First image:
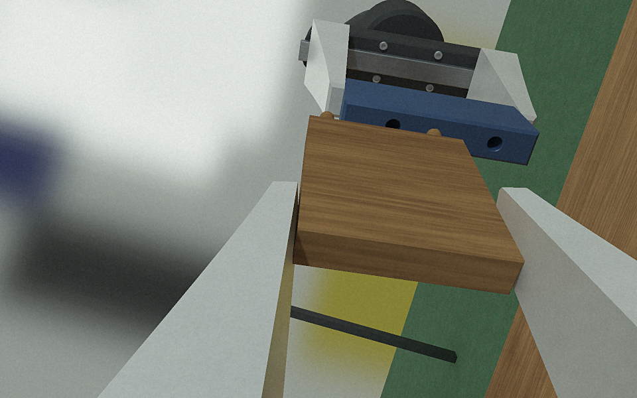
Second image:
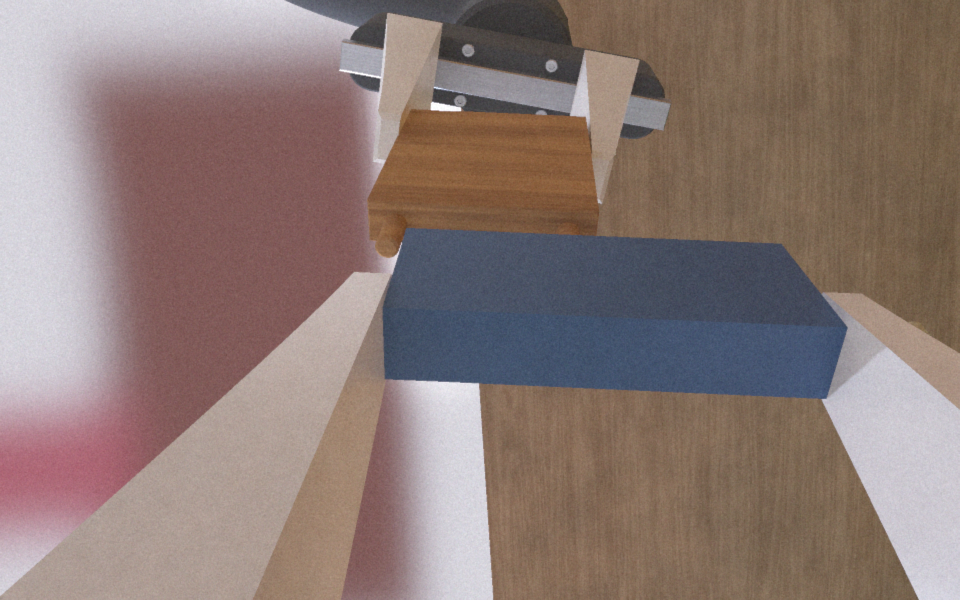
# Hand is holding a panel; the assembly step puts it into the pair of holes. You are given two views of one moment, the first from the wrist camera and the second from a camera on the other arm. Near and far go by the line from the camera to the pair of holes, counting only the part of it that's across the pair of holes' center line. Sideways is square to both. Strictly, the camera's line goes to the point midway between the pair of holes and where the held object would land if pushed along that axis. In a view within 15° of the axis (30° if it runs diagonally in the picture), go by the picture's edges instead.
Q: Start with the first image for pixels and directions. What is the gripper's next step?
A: Swing the panel's tail end 5° nearer to the camera, pivoting on its leading end. Move the panel 22.2 mm to the right and 15.5 mm further from the camera. Then slide it straight in.

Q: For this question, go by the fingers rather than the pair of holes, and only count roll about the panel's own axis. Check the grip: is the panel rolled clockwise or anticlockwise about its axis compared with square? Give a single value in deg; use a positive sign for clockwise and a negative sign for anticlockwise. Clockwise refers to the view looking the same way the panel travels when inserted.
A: +8

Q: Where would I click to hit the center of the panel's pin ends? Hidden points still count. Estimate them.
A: [380, 126]

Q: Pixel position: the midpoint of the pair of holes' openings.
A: [444, 135]

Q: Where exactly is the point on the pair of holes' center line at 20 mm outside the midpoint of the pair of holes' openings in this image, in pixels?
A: [453, 154]

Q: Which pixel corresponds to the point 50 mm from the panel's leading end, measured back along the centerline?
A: [393, 193]

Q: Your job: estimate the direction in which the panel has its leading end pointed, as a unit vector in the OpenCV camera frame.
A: [0.03, -0.52, 0.85]

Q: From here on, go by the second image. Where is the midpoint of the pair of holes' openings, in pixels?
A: [600, 265]

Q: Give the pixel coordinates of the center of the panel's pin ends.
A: [477, 253]

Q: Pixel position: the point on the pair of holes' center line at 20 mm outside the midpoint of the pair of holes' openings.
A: [591, 229]

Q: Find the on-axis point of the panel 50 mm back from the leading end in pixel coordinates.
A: [490, 169]

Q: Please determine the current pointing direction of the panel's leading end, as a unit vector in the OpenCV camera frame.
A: [-0.07, 0.52, -0.85]

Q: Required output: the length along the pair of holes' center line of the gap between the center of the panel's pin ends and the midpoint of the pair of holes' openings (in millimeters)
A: 7.6 mm

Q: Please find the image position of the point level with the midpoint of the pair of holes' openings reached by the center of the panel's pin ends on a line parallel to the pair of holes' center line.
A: [476, 267]

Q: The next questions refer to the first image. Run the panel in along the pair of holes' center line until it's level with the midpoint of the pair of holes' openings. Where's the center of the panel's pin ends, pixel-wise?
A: [379, 119]

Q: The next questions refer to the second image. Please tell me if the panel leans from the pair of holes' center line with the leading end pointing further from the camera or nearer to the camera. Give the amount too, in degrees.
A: Further, 4°
